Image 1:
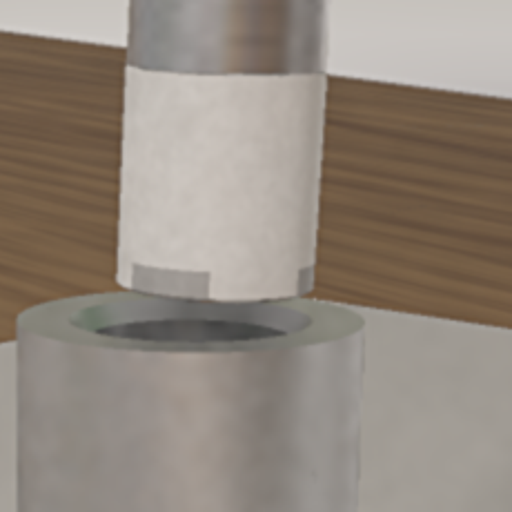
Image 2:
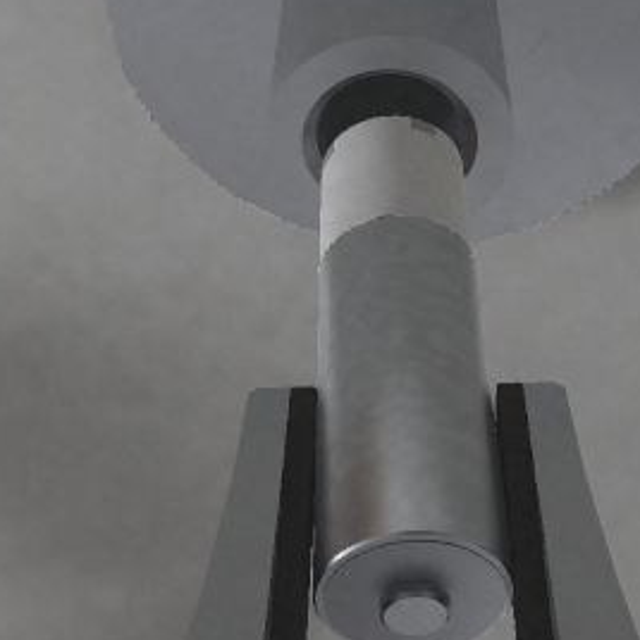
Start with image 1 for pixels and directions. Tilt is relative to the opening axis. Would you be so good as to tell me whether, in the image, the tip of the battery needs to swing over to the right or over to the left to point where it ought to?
It needs to swing 2° over to the right.

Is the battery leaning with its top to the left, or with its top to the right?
Top to the right

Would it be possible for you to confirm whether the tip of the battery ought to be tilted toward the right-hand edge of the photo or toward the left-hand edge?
It ought to be tilted toward the right-hand edge.

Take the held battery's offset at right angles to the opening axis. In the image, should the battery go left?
Yes

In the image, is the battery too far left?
No

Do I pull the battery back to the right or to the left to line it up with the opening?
left
